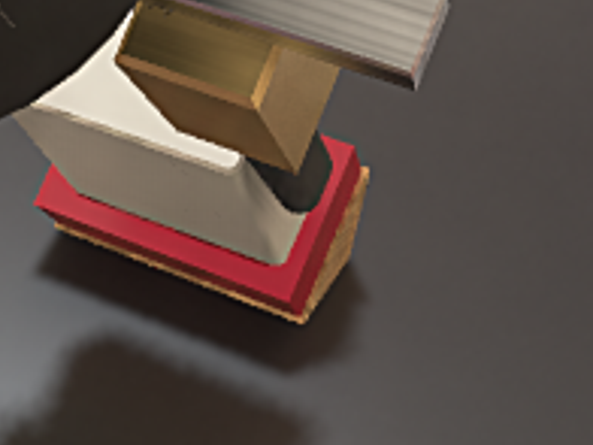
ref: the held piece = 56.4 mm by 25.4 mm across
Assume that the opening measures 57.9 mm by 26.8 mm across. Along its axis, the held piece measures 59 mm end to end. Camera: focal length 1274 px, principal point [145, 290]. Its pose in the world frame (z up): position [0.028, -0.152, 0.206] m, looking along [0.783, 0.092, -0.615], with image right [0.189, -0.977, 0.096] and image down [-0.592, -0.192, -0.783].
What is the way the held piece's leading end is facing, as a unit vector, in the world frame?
[0.61, -0.21, -0.77]
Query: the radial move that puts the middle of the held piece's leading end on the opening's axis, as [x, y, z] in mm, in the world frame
[4.4, 6.7, 2.3]
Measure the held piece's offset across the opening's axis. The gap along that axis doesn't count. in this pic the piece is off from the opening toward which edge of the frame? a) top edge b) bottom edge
b
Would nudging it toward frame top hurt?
No
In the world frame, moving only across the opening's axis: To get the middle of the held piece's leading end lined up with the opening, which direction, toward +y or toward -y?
+y
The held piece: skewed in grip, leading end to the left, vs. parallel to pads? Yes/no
no
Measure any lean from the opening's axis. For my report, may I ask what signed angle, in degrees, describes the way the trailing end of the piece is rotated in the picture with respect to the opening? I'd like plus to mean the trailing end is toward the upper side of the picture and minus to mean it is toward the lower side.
+5°
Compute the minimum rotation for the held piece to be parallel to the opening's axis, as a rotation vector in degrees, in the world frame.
[0, -5, 1]
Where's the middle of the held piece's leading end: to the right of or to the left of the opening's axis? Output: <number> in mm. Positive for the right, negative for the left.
+6
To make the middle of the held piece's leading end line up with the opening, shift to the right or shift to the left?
left
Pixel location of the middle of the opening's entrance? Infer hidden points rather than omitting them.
[189, 181]
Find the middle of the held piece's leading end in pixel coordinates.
[195, 181]
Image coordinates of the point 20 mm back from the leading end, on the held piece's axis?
[176, 149]
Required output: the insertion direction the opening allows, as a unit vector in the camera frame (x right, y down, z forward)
[0.25, 0.20, 0.95]
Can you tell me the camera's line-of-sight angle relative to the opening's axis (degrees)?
21
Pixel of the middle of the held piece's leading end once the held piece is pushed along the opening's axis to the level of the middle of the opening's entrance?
[212, 203]
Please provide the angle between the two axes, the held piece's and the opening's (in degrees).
5
